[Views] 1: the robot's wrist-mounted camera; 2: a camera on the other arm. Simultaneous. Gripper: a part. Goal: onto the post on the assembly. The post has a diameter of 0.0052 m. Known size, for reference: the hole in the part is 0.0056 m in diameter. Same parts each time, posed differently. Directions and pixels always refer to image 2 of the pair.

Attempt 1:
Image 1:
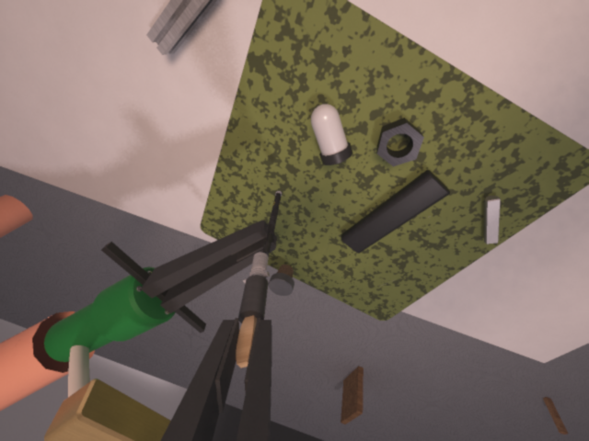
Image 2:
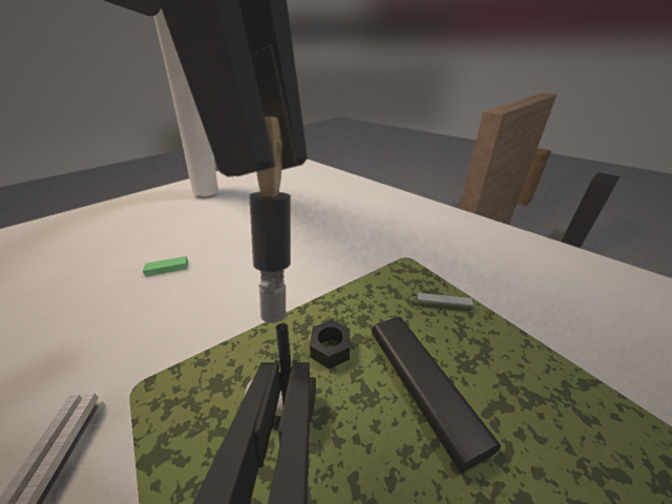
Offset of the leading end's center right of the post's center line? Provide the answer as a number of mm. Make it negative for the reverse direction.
-3
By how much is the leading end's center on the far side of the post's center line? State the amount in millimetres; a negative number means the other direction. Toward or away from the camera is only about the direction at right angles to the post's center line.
0

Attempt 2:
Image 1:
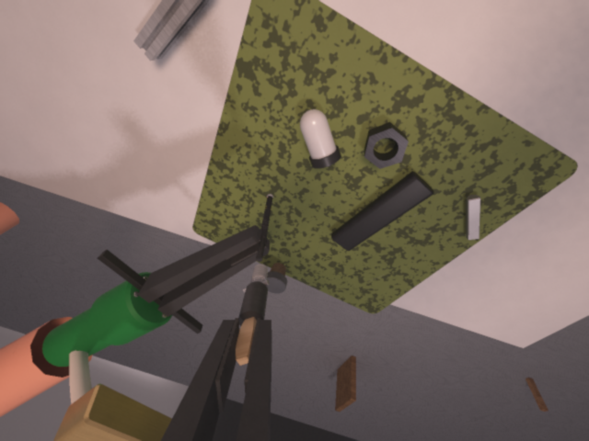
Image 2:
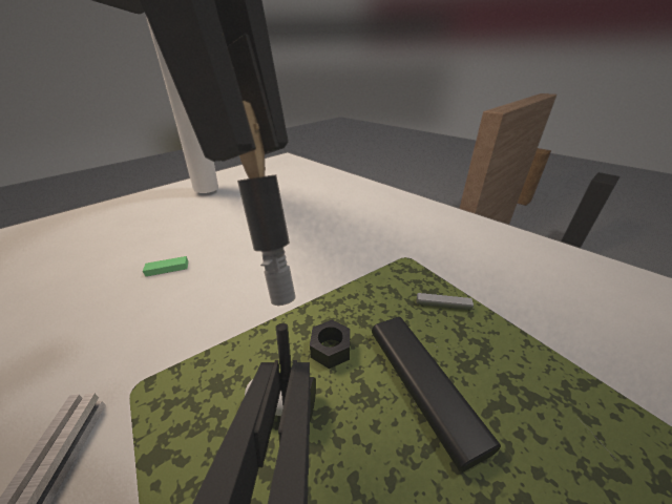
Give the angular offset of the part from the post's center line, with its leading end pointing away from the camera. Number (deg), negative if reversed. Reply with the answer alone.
-7
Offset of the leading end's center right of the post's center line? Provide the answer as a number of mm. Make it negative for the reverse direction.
2
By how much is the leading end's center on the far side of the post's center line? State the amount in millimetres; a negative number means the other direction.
2

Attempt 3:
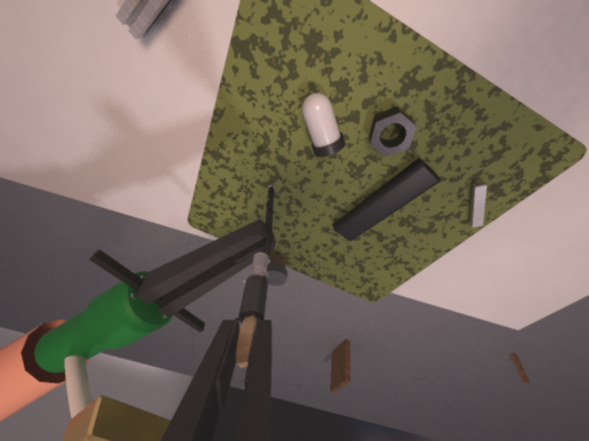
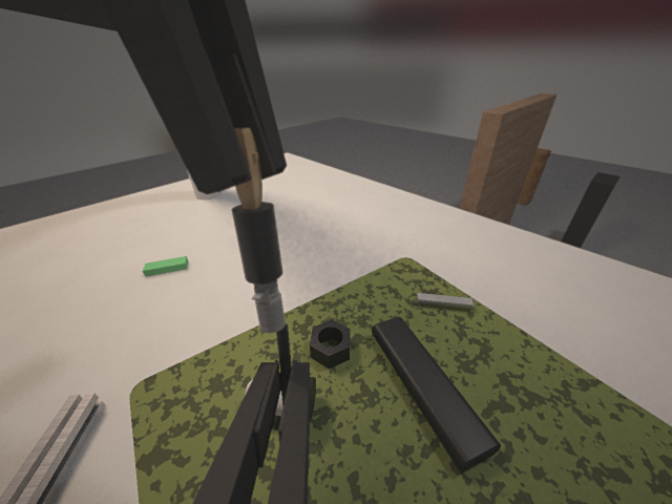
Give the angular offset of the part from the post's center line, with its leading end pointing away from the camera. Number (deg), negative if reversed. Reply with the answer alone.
1
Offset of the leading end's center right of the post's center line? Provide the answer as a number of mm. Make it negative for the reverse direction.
-4
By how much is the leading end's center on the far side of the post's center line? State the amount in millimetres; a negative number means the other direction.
-2
